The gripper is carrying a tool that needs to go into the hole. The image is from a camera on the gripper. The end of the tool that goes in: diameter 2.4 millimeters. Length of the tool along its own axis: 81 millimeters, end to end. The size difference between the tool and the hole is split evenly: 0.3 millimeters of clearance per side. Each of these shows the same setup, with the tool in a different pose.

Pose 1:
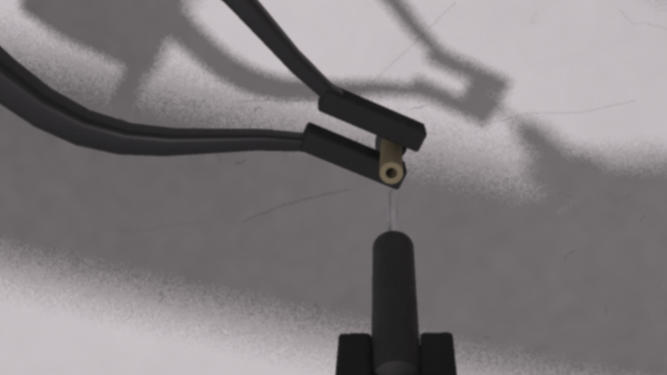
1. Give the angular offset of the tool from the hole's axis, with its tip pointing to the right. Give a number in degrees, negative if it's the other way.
-1

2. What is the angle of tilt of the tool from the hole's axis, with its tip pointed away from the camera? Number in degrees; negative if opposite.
-4

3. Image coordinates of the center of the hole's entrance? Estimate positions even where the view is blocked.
(391, 173)

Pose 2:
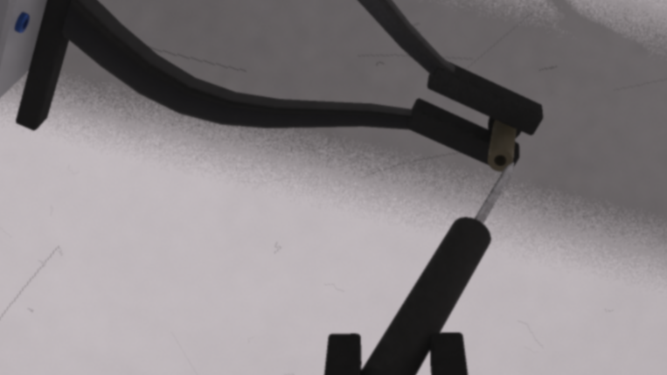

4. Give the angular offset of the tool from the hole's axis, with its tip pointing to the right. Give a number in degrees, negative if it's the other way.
15

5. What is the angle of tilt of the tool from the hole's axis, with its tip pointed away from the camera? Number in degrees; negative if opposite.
-9

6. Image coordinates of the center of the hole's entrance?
(500, 160)

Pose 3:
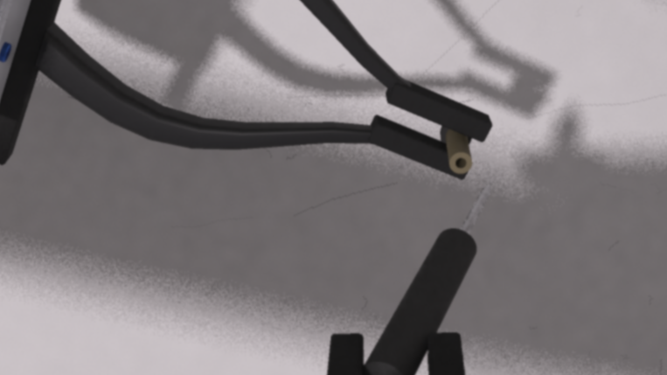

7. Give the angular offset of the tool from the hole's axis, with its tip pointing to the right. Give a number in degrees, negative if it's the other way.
21

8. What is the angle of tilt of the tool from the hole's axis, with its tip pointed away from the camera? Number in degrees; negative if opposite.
-2

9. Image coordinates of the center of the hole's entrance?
(460, 163)

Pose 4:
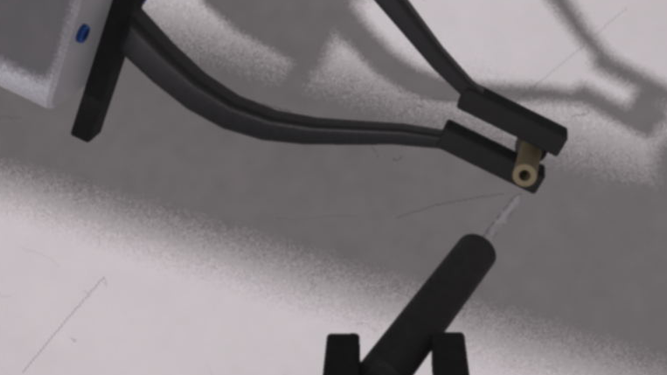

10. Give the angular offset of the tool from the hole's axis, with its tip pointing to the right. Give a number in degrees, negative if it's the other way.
13

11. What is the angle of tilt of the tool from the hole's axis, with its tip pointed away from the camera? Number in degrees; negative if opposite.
-8

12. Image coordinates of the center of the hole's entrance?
(524, 175)

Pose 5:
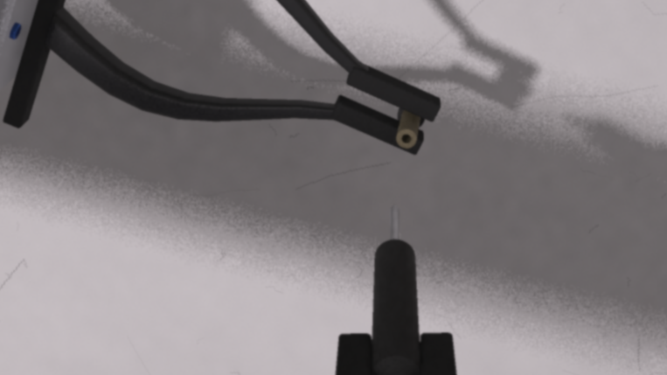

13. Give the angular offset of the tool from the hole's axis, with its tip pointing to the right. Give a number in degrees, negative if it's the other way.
-5

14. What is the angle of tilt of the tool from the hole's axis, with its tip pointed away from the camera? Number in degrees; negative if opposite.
1

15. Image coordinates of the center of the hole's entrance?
(406, 138)

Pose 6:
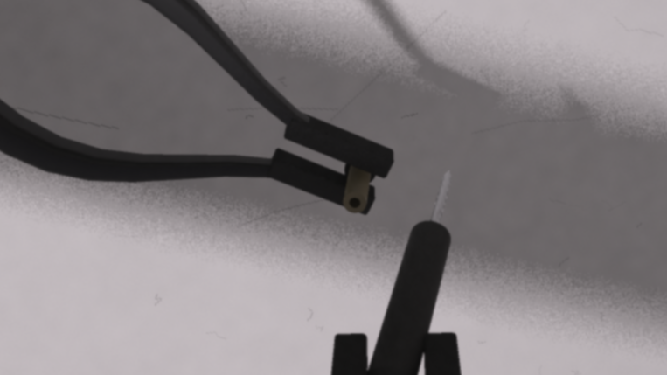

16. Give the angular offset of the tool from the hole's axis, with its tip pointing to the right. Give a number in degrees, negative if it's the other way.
8

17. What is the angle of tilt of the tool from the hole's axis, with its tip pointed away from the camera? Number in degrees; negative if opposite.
-8

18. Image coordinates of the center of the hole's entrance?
(354, 202)
